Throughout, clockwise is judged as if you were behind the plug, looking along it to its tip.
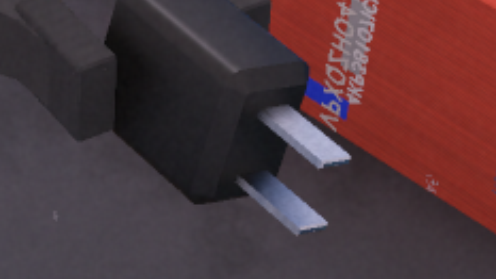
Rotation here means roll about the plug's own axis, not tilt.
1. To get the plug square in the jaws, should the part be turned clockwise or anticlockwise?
Clockwise

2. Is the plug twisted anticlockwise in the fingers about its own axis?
Yes
